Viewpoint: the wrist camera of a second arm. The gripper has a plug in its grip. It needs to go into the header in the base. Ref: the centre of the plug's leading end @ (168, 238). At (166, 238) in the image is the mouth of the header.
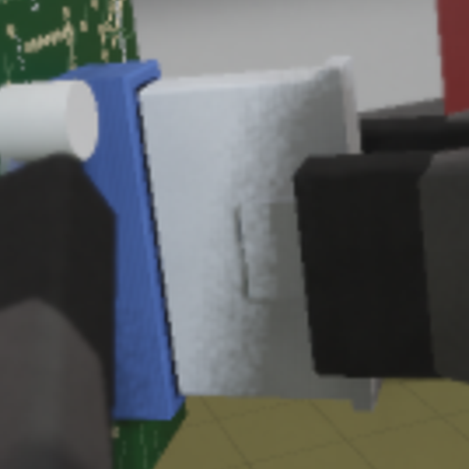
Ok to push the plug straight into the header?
Yes. It's lined up and straight, so slide it straight in.
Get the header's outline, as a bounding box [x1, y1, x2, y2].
[133, 74, 196, 401]
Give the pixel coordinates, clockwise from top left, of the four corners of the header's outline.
(133, 88), (157, 74), (196, 371), (176, 401)
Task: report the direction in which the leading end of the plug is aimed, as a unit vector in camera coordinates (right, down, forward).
[-0.93, 0.05, 0.36]
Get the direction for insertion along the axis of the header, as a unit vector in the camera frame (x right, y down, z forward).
[-0.93, 0.05, 0.36]
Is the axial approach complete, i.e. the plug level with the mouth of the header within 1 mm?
Yes
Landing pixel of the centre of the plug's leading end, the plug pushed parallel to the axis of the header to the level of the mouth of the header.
(166, 238)
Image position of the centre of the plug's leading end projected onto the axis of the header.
(168, 238)
